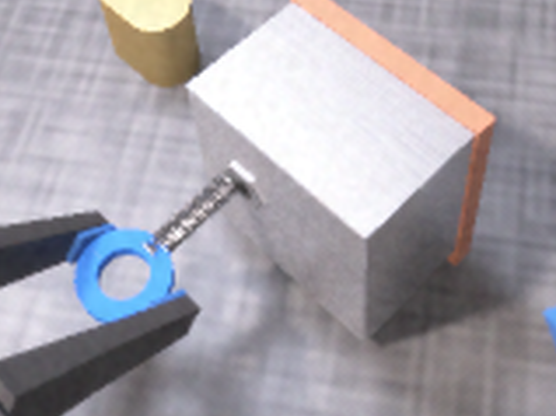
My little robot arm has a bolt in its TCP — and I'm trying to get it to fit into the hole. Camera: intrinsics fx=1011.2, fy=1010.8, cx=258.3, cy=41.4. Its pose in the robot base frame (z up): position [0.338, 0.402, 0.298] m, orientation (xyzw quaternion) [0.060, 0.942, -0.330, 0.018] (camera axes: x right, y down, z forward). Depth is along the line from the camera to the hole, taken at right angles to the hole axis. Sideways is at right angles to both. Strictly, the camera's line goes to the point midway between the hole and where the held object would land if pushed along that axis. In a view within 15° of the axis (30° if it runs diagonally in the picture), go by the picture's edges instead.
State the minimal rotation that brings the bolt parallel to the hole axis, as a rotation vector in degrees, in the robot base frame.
[1, -2, -1]

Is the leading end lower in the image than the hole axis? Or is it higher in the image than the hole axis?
higher

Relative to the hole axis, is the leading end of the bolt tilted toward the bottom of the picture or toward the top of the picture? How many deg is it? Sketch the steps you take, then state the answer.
Leading end at (228, 183)
50 mm back along its center line: (93, 305)
If it were straight, that would be at (90, 301)
The difference has a component of 4.8 px toward the bottom of the picture
At about 3.76 px/mm, that's 4.8 / 3.76 = 1.3 mm
Its back end leans asin(1.3 / 50) = 1° that way, so its leading end points toward the top of the picture
So: up, 1°

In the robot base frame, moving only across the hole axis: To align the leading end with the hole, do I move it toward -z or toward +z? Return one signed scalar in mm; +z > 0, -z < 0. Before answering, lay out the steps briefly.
Move toward the bottom of the picture ≈ 3.4 mm, along [-0.55, 0.71, -0.44]
Move away from the viewer ≈ -1.8 mm, along [0.27, -0.35, -0.90]
z: 3.4 × -0.44 + -1.8 × -0.9 = 0.1 mm
So: 0.1

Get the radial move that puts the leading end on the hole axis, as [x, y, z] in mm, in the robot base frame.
[-2.4, 3.0, 0.1]
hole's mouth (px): (241, 187)
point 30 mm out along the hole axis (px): (161, 257)
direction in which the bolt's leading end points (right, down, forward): [0.71, -0.60, 0.36]
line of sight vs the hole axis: 73°
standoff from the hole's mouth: 1.6 mm
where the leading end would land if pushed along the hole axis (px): (232, 179)
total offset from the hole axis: 3.8 mm
